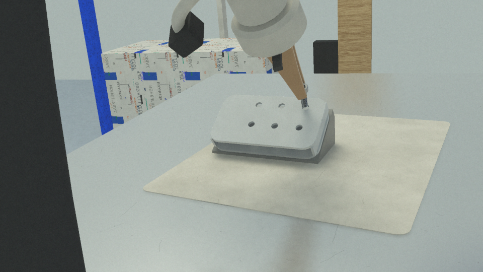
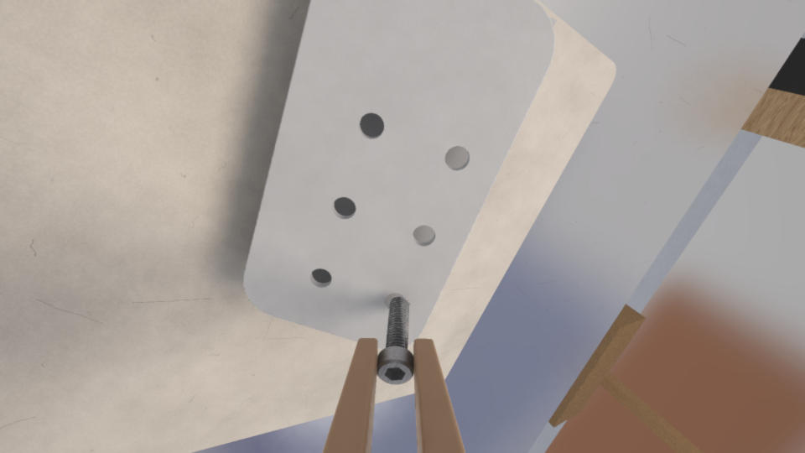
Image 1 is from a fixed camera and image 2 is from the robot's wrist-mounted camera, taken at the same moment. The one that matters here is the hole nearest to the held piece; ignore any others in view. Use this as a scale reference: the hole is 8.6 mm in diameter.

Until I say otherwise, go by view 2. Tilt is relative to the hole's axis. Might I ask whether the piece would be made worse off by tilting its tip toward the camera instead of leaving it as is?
Yes

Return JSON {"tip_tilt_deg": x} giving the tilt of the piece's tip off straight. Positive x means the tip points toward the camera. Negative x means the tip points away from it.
{"tip_tilt_deg": 8.5}

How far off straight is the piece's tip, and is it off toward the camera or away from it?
8.5°, toward the camera

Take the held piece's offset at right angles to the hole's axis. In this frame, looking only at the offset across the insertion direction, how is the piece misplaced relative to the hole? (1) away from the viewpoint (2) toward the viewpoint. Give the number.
2

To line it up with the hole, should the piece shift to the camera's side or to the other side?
the other side

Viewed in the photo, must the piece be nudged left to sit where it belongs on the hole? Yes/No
Yes

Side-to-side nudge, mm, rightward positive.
-1.7 mm
